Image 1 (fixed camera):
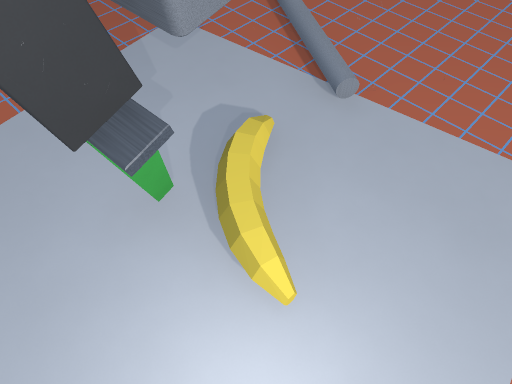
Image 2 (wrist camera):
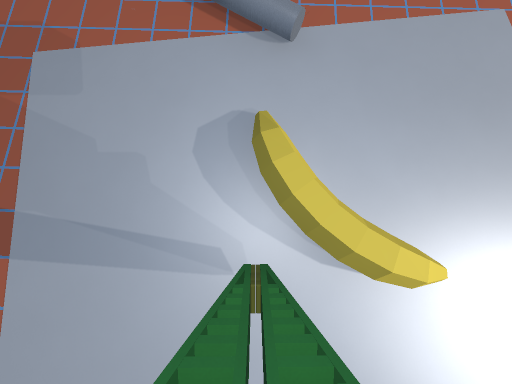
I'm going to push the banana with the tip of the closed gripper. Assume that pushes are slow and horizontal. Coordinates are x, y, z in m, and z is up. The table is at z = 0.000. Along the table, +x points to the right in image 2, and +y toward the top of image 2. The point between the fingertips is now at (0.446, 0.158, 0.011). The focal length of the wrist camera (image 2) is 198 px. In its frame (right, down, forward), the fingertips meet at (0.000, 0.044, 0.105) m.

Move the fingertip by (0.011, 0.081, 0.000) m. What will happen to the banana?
It slides, and turns clockwise by about 15° (seen from above).
